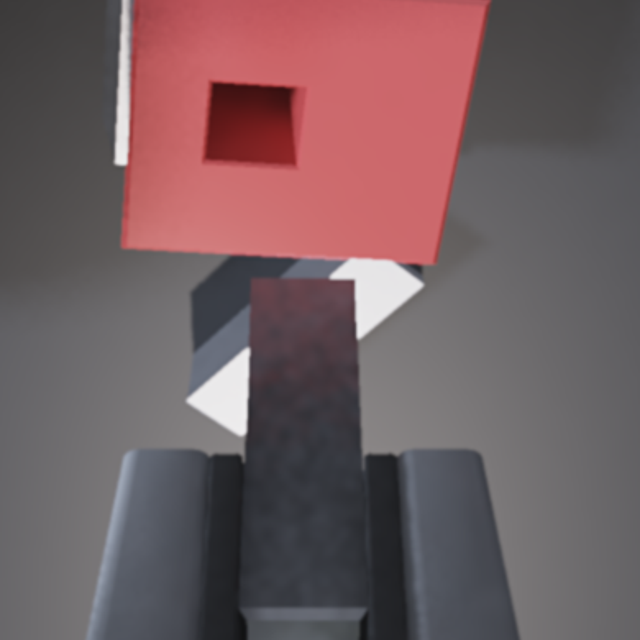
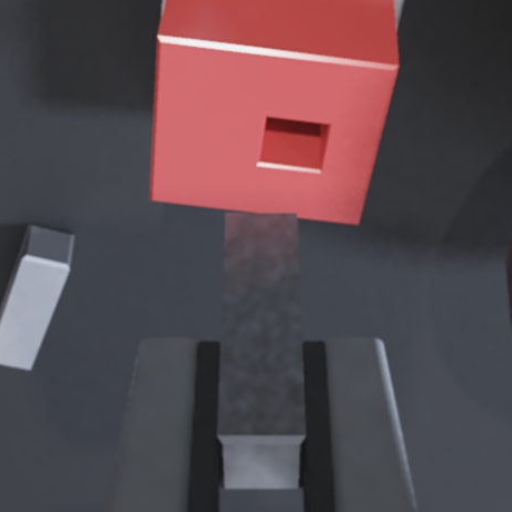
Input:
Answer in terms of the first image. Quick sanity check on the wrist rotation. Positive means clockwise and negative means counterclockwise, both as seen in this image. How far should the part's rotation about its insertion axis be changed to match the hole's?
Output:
6°
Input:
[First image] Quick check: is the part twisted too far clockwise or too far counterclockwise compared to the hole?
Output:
counterclockwise
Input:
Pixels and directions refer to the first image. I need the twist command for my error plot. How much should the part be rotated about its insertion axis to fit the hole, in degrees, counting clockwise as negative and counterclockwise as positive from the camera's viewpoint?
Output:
-6°
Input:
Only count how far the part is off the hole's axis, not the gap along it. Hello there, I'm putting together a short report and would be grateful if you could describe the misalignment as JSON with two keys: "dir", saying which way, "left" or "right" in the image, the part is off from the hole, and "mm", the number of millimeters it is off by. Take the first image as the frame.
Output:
{"dir": "right", "mm": 2.9}
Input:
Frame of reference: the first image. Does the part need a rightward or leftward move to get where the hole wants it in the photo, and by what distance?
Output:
Leftward, 2.9 mm
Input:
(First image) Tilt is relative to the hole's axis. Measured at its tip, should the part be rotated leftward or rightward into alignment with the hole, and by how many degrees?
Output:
Leftward, 3°
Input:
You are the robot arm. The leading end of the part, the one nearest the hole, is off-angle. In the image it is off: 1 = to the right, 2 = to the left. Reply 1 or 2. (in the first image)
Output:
1
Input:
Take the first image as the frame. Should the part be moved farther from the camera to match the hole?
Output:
No
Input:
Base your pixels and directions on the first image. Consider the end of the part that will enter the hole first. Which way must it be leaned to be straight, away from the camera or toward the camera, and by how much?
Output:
Away from the camera, 3°
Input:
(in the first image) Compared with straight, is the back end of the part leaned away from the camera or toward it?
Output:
Away from the camera
